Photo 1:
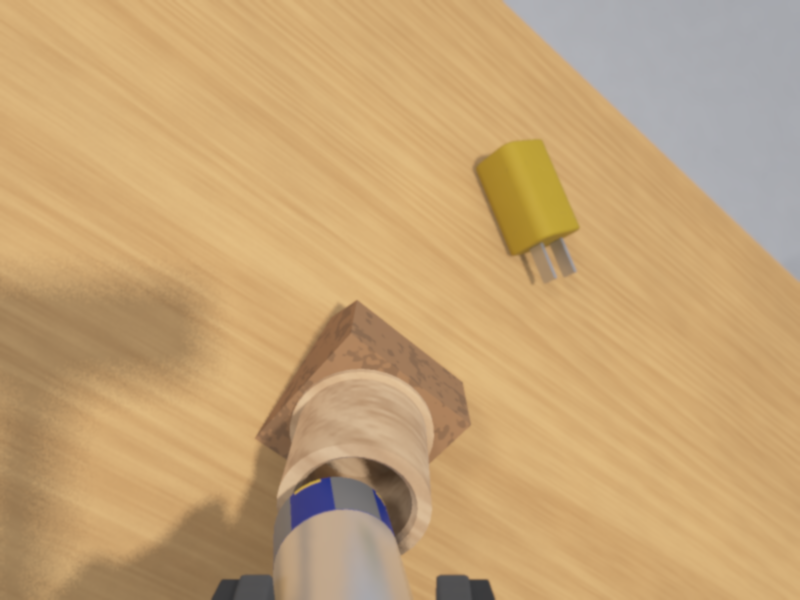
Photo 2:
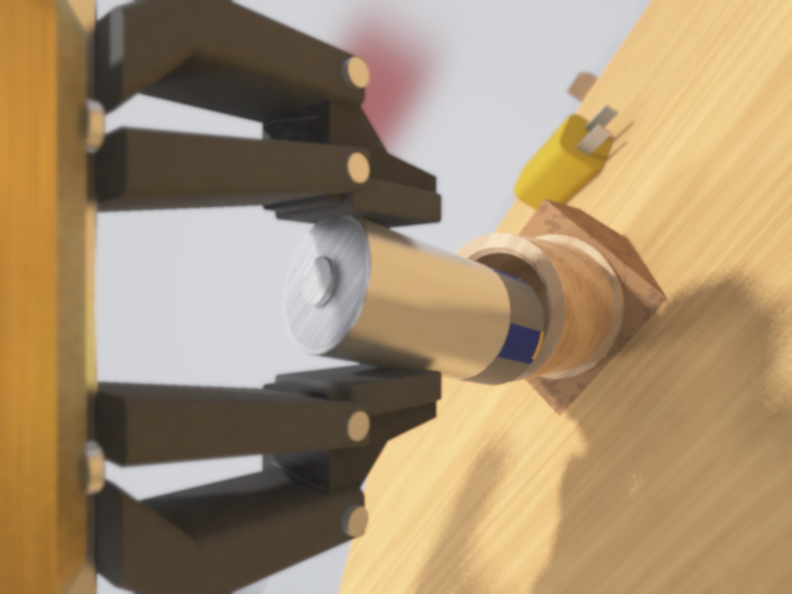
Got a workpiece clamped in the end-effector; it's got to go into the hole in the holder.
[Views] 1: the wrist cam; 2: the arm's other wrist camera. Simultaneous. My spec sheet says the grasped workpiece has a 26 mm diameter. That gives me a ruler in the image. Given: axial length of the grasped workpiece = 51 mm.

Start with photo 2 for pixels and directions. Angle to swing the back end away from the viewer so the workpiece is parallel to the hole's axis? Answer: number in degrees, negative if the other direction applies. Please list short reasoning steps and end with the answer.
If it were straight, the workpiece would be seen about 32° from end-on
It's seen about 39° from end-on
Its back end leans 39 - 32 = 7° away from the viewer, so its tip points toward the viewer
=> -7

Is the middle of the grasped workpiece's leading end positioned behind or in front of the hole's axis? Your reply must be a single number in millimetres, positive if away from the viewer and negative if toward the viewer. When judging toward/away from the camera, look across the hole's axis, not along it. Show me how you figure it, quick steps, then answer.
Photo 2: tip at (496, 329), hole at (494, 308)
Photo 1: tip at (331, 526), hole at (354, 508)
Let g be the gap along the axis, d the offset away from photo 2's camera, and s the offset downward in photo 2
s ≈ 5.2 mm
In photo 2 it looks -0.4 mm out along the axis: 0.53 g + 0.85 d - 0.03 s = -0.4
In photo 1 it looks 4.3 mm out along the axis: 0.67 g - 0.73 d + 0.13 s = 4.3
Solving: g = 3.0 mm, d = -2.2 mm
=> -2.2

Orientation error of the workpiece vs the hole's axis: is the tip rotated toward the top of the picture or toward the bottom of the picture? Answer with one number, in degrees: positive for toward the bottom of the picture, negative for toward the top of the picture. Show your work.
Tip at (496, 329)
50 mm back along its center line: (321, 282)
If it were straight, that would be at (338, 342)
The difference has a component of 62.3 px toward the top of the picture
At about 5.81 px/mm, that's 62.3 / 5.81 = 10.7 mm
Its back end leans asin(10.7 / 50) = 12° that way, so its tip points toward the bottom of the picture
=> 12

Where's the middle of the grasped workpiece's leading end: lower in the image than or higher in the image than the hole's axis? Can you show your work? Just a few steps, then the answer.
Tip at (496, 329), hole at (494, 308)
Gap along the axis ≈ 3.0 mm
Pushed straight in, it lands at (503, 329)
Its miss has a component of 21.7 px toward the bottom of the picture
Scale that way ≈ 4.19 px/mm
Offset = 21.7 / 4.19 = 5.2 mm
=> lower
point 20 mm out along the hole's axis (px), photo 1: (347, 580)
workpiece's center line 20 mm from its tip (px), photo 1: (341, 590)
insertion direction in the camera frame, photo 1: [0.00, -0.38, 0.93]
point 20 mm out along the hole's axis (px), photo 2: (444, 309)
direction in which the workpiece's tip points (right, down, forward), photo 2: [0.73, 0.21, 0.65]
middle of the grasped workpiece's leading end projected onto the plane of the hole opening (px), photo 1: (333, 517)
